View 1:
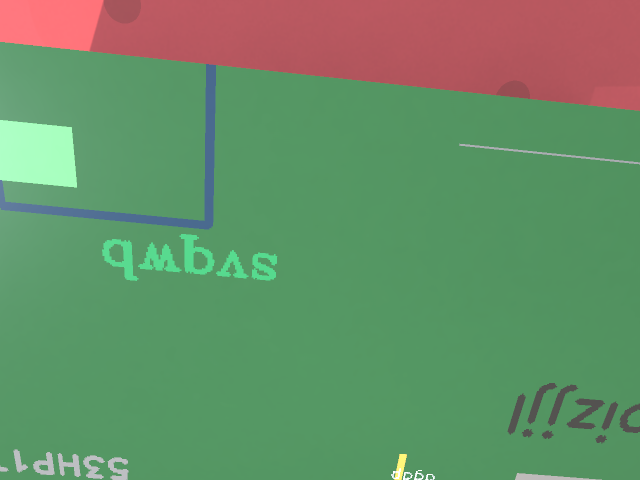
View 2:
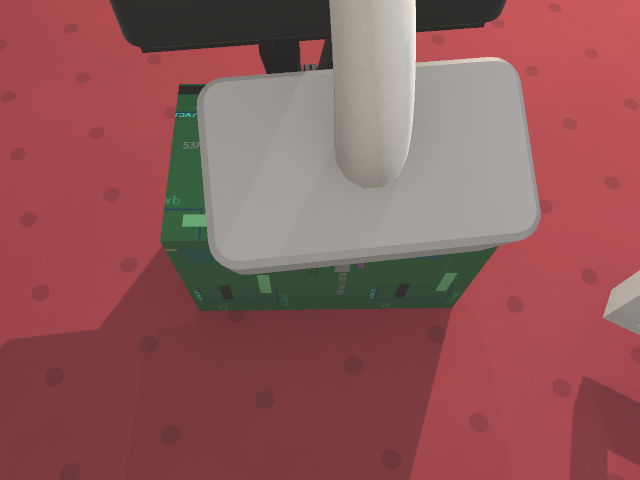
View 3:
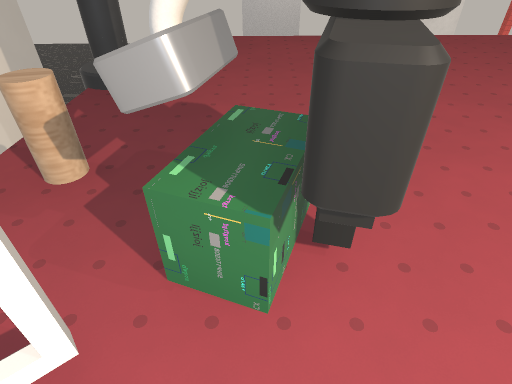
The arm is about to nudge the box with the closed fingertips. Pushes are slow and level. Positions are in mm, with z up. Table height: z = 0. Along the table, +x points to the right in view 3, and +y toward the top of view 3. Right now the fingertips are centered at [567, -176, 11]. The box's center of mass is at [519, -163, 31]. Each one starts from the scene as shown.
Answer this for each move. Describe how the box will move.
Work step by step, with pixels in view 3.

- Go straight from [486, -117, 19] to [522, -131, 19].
Center of mass: [249, 194]
Path: [203, 169] to [254, 179]
Looking along the push, its line passes 31 mm left of the center of mass.
Pushing on the left turns it clockwise.
Answer: It slides, and turns clockwise by about 25° (seen from above).

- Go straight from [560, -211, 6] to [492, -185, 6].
Center of mass: [249, 194]
Path: [330, 292] to [201, 253]
Looking along the push, its line passes 30 mm left of the center of mass.
Pushing on the left turns it clockwise.
Answer: It slides, and turns clockwise by about 50° (seen from above).

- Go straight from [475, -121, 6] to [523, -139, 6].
Center of mass: [249, 194]
Path: [190, 186] to [255, 201]
Looking along the push, its line passes 24 mm left of the center of mass.
Pushing on the left turns it clockwise.
Answer: It slides, and turns clockwise by about 20° (seen from above).

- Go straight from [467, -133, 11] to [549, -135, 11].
Center of mass: [249, 194]
Path: [174, 191] to [293, 192]
Looking along the push, its line passes 29 mm left of the center of mass.
Pushing on the left turns it clockwise.
Answer: It slides, and turns clockwise by about 45° (seen from above).

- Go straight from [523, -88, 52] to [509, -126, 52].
Center of mass: [249, 194]
Path: [256, 108] to [232, 132]
Looking along the push, its line passes 23 mm right of the center of mass.
Pushing on the right turns it counterclockwise.
Answer: It slides, and turns counterclockwise by about 10° (seen from above).

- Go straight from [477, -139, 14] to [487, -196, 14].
Center of mass: [249, 194]
Path: [186, 192] to [186, 258]
Looking along the push, its line passes 38 mm right of the center of mass.
Pushing on the right turns it counterclockwise.
Answer: It slides, and turns counterclockwise by about 20° (seen from above).
